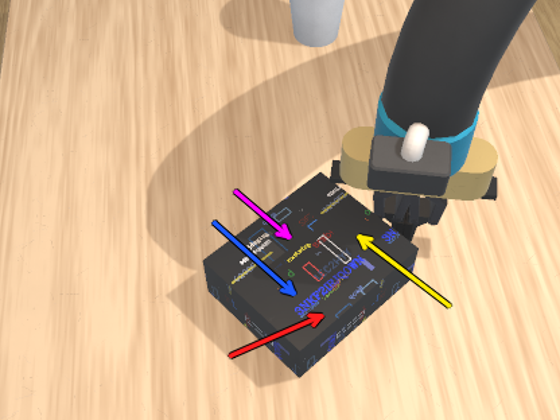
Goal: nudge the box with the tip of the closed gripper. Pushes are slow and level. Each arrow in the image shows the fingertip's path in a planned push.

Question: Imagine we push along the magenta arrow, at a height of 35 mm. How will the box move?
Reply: It slides along with almost no turn.
